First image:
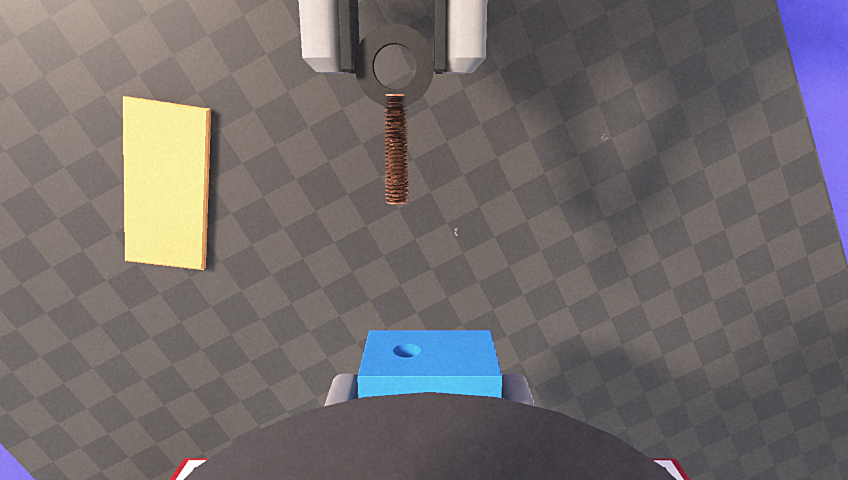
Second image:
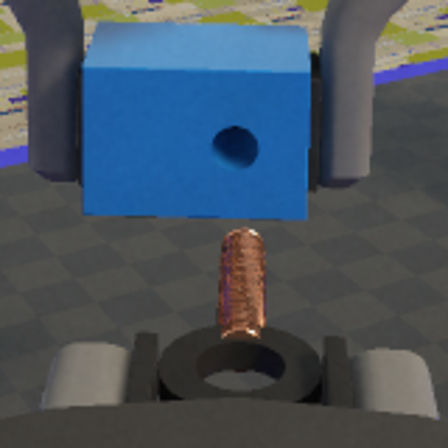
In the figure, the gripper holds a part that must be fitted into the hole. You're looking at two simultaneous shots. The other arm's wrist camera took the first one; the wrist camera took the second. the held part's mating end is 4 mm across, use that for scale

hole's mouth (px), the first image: x=406, y=350
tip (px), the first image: x=397, y=202
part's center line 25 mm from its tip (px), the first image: x=394, y=42
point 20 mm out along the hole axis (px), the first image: x=405, y=248
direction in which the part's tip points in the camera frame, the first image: [0.00, 0.96, 0.28]
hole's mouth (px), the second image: x=235, y=148
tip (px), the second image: x=243, y=247
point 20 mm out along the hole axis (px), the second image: x=231, y=230
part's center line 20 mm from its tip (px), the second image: x=240, y=369
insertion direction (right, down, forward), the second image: [0.00, -0.25, 0.97]
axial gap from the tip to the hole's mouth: 28.9 mm
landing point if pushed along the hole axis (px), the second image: x=245, y=125
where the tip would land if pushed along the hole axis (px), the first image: x=400, y=357
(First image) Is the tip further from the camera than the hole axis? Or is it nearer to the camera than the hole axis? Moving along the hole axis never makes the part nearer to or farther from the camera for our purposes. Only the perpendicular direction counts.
nearer
